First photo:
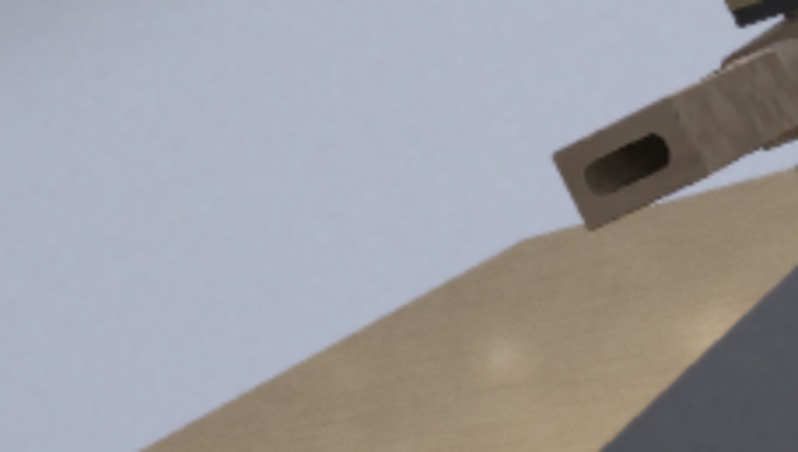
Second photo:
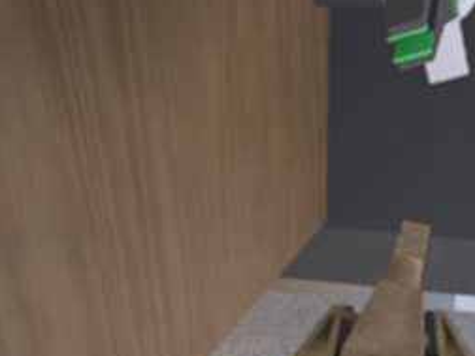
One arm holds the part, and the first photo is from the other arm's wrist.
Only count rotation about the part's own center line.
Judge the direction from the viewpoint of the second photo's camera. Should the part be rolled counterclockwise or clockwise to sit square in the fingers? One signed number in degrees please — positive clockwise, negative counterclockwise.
-7
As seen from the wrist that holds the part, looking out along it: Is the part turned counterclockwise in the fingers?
no
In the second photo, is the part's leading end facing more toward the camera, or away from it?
away
